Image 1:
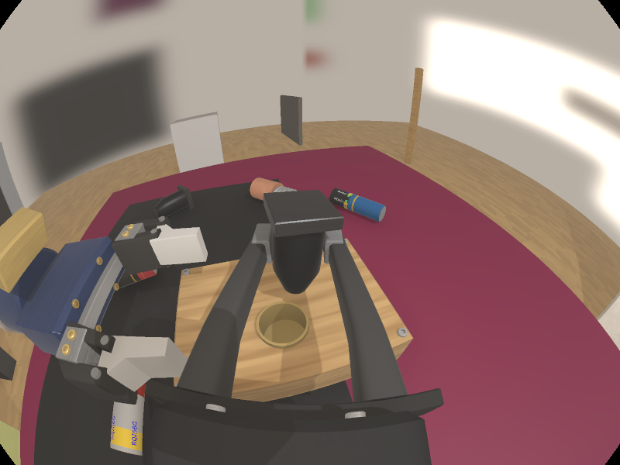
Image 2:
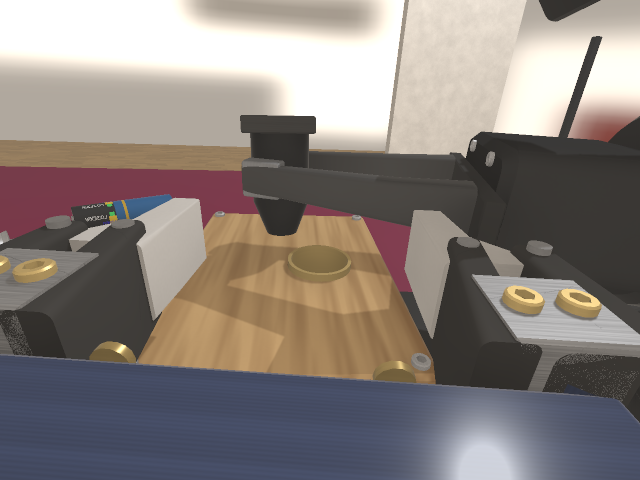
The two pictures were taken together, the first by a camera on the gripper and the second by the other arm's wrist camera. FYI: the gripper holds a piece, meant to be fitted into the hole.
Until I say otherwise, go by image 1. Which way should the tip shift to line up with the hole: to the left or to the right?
Left
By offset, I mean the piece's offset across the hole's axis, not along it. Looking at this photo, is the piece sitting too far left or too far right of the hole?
It's sitting too far right.
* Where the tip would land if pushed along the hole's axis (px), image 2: [282, 246]
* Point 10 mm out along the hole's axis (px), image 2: [320, 239]
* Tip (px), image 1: [295, 284]
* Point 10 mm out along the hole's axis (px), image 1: [280, 312]
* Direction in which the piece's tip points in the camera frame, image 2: [-0.01, 0.95, 0.32]
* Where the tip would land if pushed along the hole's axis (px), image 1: [295, 293]
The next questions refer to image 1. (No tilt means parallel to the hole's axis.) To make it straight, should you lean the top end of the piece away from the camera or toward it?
toward
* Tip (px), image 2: [282, 231]
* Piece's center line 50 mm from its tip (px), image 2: [279, 124]
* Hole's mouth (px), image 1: [282, 322]
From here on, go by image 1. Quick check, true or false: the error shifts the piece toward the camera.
False
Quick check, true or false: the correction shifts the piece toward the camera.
True
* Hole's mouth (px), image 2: [319, 258]
